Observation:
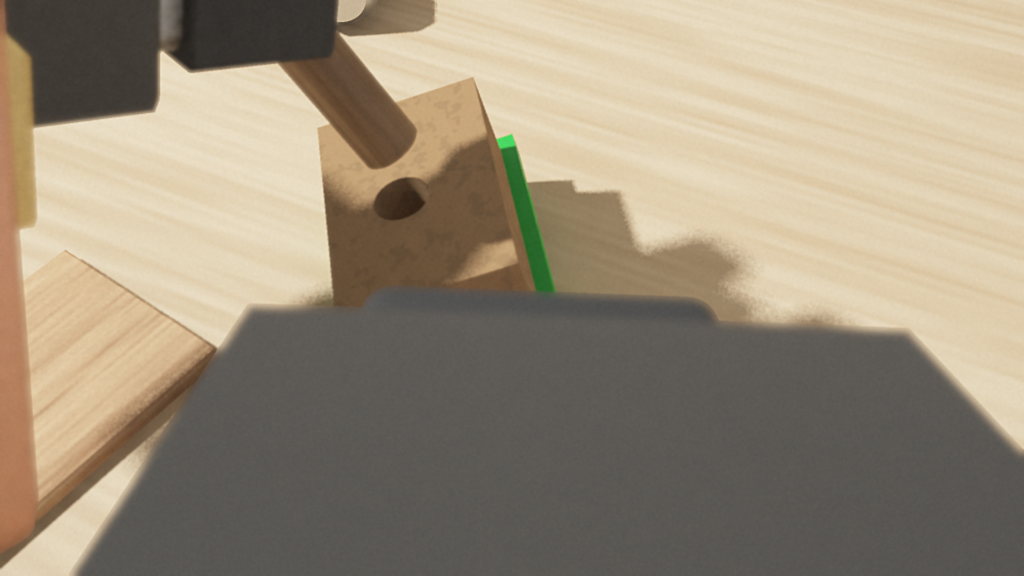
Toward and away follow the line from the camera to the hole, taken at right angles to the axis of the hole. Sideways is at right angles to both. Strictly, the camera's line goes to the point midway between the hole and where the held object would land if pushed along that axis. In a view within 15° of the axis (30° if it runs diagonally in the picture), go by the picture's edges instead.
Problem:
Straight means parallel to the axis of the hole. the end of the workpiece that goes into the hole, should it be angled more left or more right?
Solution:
left
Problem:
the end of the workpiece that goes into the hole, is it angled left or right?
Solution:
right
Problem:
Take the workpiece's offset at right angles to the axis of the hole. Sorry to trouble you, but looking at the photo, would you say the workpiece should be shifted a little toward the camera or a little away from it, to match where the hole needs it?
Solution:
away
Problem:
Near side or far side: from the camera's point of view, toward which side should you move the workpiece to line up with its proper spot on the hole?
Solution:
Far side
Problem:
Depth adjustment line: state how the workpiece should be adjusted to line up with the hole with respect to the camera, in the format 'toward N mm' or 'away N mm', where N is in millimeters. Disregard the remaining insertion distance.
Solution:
away 10.2 mm
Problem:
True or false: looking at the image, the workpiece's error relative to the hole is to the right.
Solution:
True
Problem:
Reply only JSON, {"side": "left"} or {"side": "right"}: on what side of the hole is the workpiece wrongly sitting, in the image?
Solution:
{"side": "right"}
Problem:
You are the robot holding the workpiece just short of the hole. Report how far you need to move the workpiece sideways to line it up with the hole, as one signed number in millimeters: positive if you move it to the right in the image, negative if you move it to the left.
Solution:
-2.2 mm
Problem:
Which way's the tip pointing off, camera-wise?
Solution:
Toward the camera.
